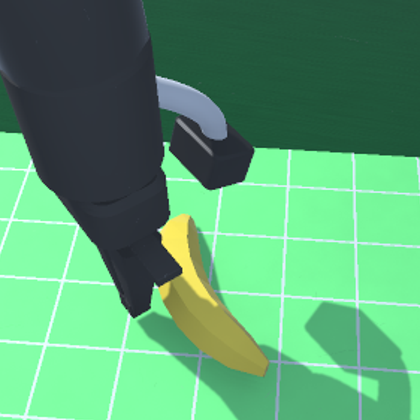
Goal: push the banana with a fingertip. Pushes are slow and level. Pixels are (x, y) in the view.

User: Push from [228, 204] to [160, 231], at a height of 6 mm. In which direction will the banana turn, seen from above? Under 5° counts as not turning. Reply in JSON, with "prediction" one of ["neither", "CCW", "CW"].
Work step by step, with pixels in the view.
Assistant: In the view, it goes mostly left.
The center of mass is at [195, 291]. Projected to the push's height, it's at [195, 297].
The push's line passes above the center of mass.
Pushing left, above the center of mass, turns it counterclockwise.
Answer: {"prediction": "CCW"}
